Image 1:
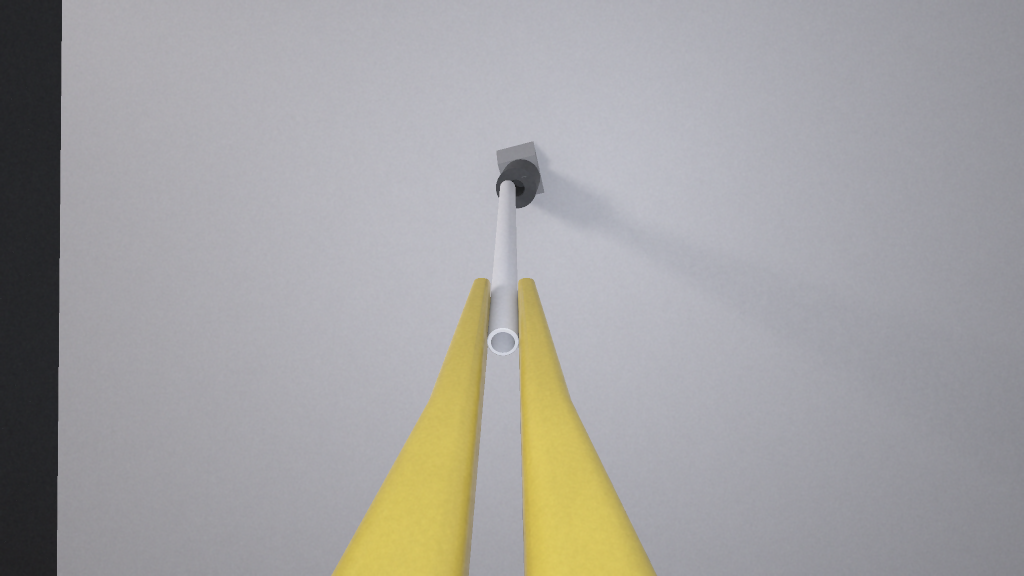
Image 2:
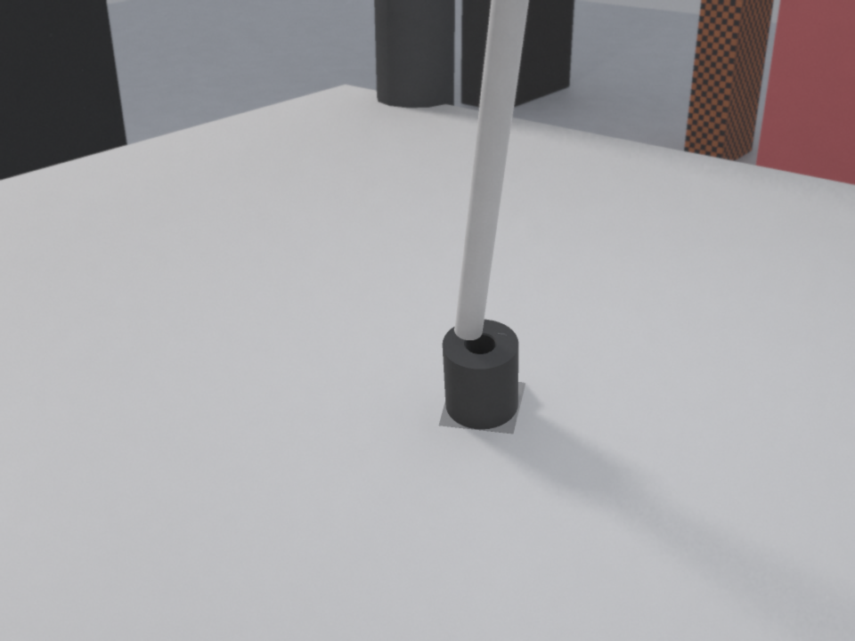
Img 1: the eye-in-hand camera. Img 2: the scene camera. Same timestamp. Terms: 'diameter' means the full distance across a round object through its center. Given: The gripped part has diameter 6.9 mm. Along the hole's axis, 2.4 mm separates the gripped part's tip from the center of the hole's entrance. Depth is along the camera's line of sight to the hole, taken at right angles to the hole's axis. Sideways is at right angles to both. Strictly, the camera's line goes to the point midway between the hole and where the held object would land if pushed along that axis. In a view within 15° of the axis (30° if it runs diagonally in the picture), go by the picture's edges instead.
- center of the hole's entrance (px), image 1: x=516, y=188
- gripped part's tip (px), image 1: x=507, y=187
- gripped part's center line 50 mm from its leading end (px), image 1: x=506, y=221
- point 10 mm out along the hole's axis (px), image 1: x=513, y=193
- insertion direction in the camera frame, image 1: [0.13, -0.42, 0.90]
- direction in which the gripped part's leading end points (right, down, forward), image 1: [0.00, -0.43, 0.90]
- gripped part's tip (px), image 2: x=468, y=330
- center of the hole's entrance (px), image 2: x=480, y=343
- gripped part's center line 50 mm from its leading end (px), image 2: x=490, y=158
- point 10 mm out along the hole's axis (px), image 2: x=479, y=311
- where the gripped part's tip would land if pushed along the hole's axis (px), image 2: x=468, y=337
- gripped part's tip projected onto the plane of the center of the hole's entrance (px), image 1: x=508, y=186
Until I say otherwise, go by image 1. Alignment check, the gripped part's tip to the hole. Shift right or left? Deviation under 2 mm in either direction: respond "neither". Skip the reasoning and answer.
right
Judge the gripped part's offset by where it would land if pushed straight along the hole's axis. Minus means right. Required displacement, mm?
-3.5 mm
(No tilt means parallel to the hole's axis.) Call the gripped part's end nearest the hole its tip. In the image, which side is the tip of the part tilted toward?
Left
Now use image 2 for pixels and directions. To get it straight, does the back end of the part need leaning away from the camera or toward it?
Away from the camera
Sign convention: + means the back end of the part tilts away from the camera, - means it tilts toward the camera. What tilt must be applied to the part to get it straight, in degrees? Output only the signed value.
+3.4
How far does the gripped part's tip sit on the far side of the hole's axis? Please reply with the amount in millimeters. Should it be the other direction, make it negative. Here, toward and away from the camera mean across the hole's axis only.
2.2
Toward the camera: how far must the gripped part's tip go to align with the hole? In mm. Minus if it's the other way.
2.2
